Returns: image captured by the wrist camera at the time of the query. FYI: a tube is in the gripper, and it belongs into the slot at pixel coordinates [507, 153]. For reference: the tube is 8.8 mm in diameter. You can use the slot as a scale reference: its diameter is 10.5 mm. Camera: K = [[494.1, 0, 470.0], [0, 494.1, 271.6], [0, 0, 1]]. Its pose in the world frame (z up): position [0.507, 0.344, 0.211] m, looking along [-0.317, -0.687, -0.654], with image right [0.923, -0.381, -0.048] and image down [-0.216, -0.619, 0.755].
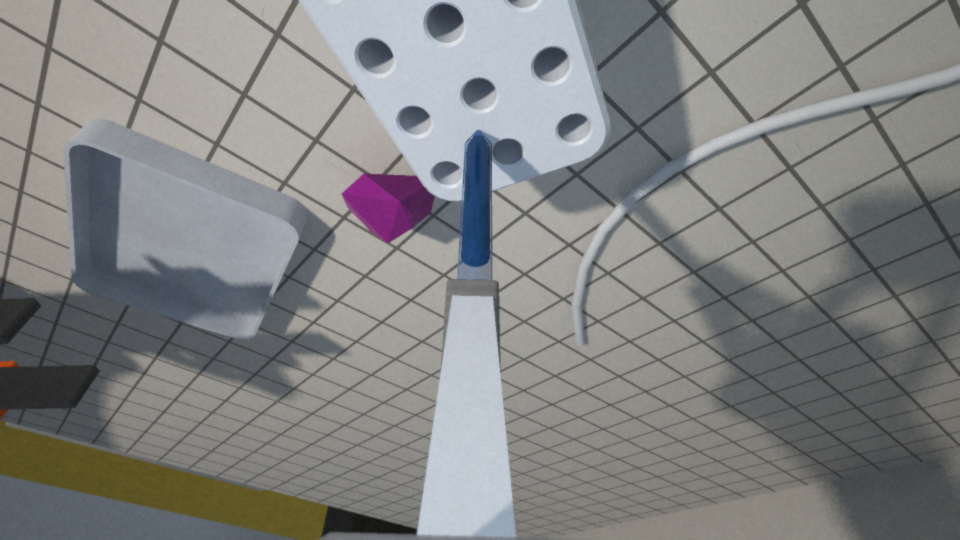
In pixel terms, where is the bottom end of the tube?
(478, 132)
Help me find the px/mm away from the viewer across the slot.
2.5
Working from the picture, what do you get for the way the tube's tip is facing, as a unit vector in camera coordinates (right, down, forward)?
[0.03, -0.77, 0.64]
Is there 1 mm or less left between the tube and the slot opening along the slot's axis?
yes
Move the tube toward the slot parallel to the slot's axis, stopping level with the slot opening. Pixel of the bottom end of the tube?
(478, 132)
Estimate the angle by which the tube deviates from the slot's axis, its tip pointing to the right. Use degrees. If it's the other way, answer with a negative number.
-1
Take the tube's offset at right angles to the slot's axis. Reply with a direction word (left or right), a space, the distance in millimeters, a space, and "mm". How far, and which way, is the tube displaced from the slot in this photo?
left 10 mm
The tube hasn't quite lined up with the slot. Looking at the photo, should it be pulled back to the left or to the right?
It should be pulled back to the right.
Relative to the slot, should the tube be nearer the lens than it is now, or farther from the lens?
Farther
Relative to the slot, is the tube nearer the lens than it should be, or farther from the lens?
Nearer
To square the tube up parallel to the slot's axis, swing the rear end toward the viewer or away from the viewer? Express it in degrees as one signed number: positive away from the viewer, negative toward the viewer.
-1
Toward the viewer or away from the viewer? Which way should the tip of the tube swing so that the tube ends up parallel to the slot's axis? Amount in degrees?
1 deg away
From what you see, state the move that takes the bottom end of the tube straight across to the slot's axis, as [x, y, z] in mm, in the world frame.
[6.2, -11.3, 0.0]
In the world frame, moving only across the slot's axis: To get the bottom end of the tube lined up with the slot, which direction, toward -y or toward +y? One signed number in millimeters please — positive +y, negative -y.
-11
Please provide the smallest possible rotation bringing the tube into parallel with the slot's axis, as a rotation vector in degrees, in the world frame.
[-1, -1, 0]
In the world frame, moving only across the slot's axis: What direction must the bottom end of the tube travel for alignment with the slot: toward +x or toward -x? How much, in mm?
6 mm +x
